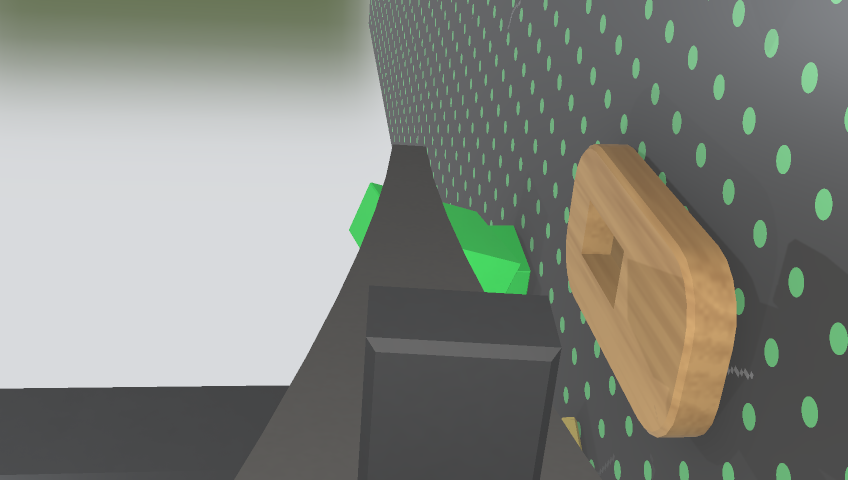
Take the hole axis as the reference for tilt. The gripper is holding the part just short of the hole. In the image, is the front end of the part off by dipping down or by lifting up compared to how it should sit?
down

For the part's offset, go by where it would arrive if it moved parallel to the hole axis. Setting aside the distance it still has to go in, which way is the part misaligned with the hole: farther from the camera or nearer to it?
Farther

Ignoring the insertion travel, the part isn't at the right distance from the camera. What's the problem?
It's too far from the camera.

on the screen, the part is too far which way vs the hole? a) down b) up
a

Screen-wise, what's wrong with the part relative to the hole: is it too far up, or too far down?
It's too far down on the screen.

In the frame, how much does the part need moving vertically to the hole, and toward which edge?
1 mm, toward the top edge

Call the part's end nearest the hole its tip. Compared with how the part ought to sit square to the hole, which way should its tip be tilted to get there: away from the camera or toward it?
Toward it
